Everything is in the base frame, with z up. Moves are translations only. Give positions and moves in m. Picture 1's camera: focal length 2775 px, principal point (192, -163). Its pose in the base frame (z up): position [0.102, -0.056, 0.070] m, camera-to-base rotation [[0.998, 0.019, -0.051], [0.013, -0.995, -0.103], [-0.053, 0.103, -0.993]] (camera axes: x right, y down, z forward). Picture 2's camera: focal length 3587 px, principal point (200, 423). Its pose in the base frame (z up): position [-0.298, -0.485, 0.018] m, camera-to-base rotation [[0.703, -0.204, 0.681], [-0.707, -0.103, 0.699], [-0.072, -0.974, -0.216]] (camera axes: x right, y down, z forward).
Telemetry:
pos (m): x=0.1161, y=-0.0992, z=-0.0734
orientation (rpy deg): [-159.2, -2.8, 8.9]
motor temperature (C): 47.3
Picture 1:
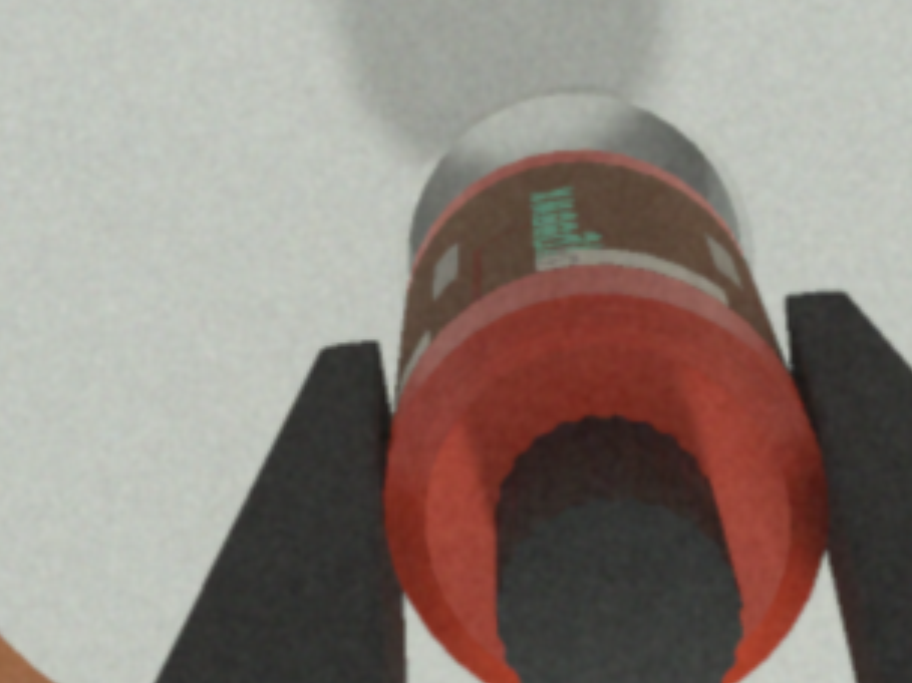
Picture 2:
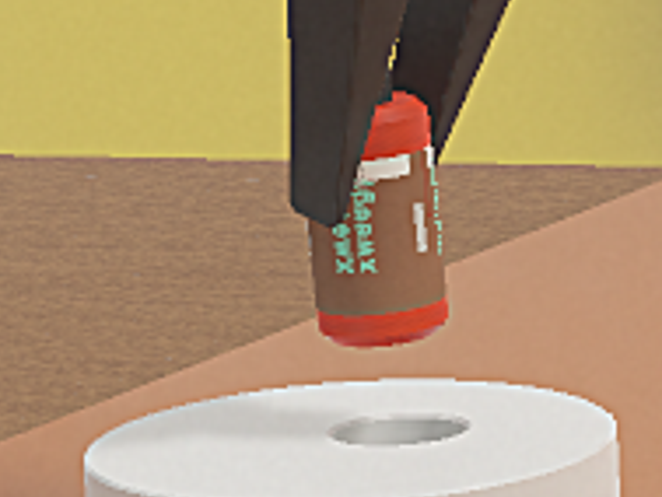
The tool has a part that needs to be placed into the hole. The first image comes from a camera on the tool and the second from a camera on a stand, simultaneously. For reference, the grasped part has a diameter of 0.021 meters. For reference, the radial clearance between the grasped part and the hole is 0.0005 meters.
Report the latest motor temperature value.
47.3 C
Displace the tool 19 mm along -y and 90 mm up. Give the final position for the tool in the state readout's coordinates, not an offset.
x=0.1161, y=-0.1182, z=0.0166
